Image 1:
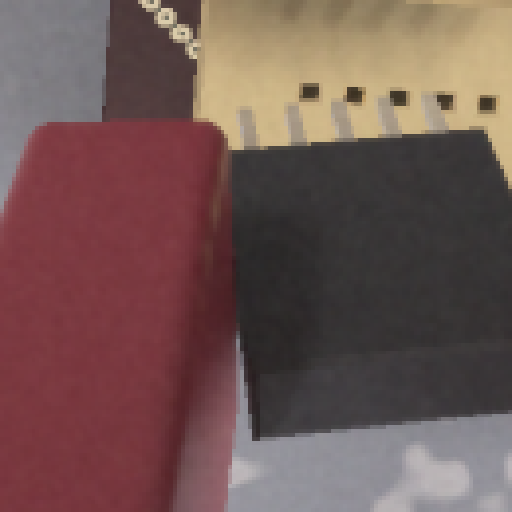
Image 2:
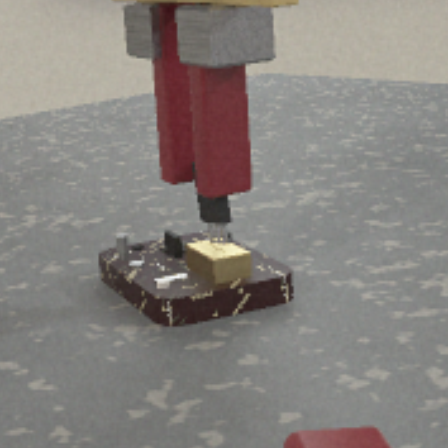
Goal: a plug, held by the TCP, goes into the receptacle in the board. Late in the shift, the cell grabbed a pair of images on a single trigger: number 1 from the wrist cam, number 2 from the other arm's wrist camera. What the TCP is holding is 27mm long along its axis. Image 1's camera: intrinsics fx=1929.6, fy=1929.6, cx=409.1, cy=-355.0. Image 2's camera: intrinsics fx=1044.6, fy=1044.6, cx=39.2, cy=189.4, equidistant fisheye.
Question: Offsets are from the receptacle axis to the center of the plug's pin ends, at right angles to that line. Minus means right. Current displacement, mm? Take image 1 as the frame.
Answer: 3.5 mm
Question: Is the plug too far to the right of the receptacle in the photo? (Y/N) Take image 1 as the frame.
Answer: N
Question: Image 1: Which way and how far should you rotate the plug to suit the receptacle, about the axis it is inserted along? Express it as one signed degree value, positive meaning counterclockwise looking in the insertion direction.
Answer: -6°
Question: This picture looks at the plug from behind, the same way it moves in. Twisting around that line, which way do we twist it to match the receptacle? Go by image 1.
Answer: Clockwise.
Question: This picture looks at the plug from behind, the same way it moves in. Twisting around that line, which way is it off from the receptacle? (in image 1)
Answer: Counterclockwise.
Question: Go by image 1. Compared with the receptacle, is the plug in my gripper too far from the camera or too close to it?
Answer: It's too close to the camera.
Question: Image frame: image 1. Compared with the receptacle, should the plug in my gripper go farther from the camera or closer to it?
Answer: It should go farther from the camera.
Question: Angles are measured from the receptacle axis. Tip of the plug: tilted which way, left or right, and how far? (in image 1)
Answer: 6° to the left
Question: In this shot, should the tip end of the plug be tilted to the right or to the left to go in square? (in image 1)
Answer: It should be tilted to the right.
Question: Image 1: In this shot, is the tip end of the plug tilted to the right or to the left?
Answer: It's tilted to the left.
